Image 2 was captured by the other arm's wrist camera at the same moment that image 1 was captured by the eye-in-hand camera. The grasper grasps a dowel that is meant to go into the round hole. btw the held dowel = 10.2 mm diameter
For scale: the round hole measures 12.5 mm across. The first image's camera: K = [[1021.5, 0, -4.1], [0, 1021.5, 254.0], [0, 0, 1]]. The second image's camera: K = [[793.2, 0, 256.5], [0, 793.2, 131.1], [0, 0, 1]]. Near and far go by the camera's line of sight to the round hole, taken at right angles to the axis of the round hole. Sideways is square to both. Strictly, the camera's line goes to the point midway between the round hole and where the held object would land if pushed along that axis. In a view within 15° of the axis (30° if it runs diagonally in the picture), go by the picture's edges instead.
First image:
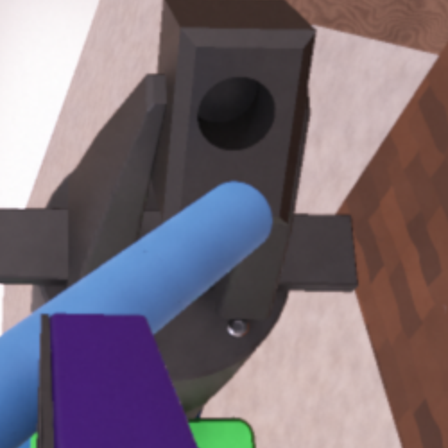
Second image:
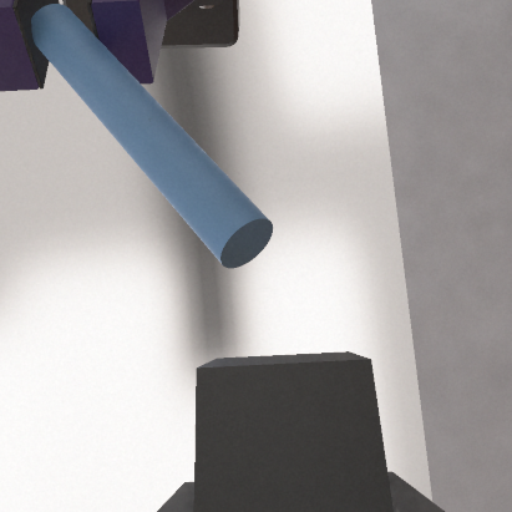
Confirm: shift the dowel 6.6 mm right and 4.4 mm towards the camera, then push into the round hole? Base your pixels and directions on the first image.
Not yet. Tilt the dowel's back end 28 degrees right and 20 degrees away from the camera, pivoting on its tip. Then make that move, and push it straight in.
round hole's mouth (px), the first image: (236, 114)
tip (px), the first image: (237, 216)
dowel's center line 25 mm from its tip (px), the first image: (155, 278)
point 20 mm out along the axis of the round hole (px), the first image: (261, 158)
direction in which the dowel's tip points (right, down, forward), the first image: [0.58, -0.34, 0.74]
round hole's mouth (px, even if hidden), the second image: (278, 414)
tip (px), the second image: (247, 243)
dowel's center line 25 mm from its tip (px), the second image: (164, 151)
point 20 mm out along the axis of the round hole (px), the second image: (271, 292)
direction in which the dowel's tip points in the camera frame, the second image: [0.59, 0.57, -0.57]
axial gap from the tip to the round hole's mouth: 24.8 mm
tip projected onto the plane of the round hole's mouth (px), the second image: (252, 393)
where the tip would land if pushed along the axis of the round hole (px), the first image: (210, 155)
